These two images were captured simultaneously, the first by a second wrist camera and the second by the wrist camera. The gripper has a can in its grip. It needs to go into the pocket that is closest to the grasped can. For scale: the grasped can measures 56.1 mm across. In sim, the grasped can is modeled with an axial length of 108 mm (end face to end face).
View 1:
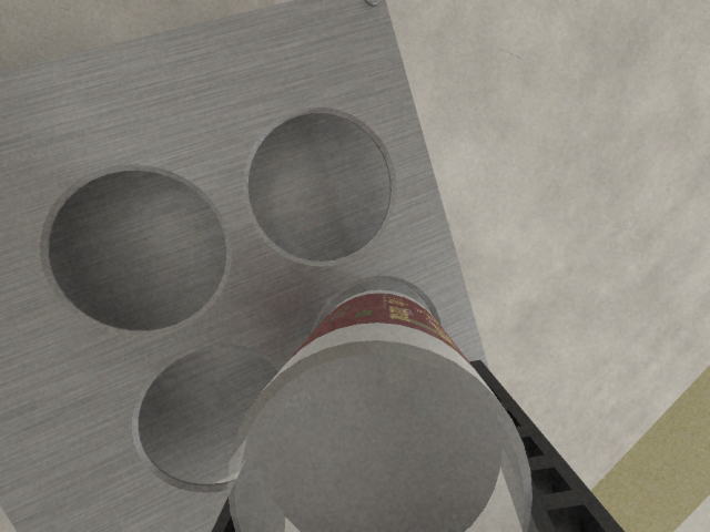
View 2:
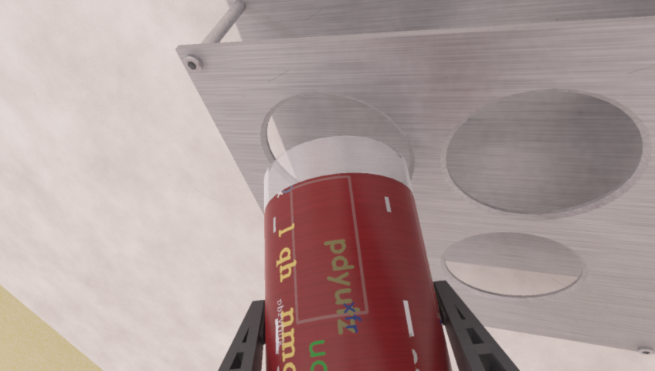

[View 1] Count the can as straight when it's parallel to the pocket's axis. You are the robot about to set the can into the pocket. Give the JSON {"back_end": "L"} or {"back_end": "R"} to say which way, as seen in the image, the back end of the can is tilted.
{"back_end": "L"}

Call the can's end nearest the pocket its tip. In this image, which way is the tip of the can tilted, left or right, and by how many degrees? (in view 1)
Right, 21 degrees

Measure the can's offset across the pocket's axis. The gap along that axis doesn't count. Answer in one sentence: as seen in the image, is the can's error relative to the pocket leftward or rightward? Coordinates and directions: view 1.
Its error is leftward.

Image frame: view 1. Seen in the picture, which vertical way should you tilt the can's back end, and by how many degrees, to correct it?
Down, 6°

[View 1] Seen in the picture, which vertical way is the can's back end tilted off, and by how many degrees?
Up, 6°
